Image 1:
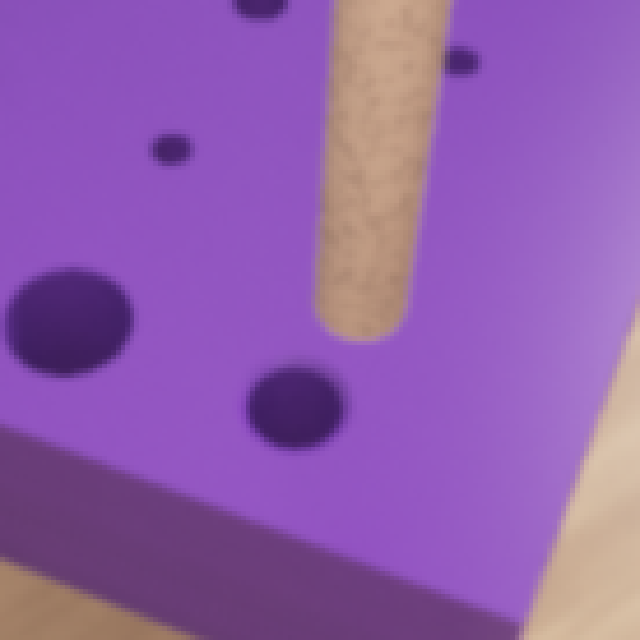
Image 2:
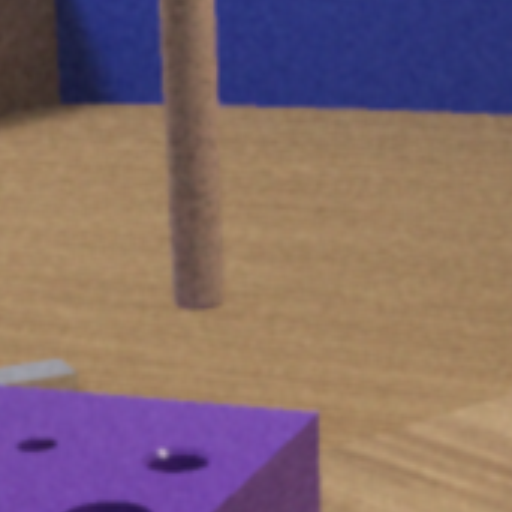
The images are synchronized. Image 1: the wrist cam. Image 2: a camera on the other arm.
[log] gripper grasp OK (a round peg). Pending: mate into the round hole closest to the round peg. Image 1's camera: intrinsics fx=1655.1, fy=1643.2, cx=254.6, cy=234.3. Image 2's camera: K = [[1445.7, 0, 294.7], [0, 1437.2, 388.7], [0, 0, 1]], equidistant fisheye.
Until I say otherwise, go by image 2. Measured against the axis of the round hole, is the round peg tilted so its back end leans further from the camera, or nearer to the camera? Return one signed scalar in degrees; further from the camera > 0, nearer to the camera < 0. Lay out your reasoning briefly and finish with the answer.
If it were straight, the round peg would be seen about 76° from end-on
It's seen about 77° from end-on
Its back end leans 77 - 76 = 1° further from the camera, so its leading end points nearer to the camera
=> 1
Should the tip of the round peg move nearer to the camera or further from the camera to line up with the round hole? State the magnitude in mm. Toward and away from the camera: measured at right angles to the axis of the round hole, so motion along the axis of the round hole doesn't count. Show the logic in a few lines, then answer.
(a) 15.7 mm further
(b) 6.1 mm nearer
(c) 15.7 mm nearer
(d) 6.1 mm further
Image 2: leading end at (199,304), round hole at (178,459)
Image 1: leading end at (359,307), round hole at (294,403)
Let g be the gap along the axis, d the offset away from image 2's camera, and s the offset to the right in image 2
s ≈ 5.3 mm
In image 2 it looks 28.3 mm out along the axis: 0.94 g + 0.34 d = 28.3
In image 1 it looks 6.4 mm across the axis (right is positive): 1.0 d + 0.06 s = 6.4
Solving: g = 27.9 mm, d = 6.1 mm
=> b
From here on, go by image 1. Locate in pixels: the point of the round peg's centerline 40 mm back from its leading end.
(388,40)
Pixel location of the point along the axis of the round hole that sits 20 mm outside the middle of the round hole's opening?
(297,308)
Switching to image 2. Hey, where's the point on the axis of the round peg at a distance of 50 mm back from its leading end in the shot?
(188,32)
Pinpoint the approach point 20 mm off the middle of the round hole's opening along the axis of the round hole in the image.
(172,356)
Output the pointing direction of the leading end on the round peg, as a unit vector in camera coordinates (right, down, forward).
[0.03, 0.96, 0.29]
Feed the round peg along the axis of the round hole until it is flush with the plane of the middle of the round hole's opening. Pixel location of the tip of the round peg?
(206,447)
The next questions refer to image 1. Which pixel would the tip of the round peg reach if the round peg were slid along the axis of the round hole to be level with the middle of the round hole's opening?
(348,441)
